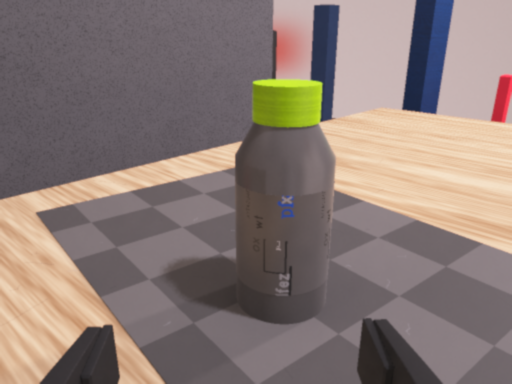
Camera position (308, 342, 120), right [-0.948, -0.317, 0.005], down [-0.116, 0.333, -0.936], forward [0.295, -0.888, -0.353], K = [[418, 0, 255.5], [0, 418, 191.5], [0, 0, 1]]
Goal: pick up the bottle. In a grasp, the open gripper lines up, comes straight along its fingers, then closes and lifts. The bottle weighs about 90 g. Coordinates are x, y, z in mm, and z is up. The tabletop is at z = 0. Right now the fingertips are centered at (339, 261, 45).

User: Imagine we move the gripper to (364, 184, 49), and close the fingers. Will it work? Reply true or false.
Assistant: false
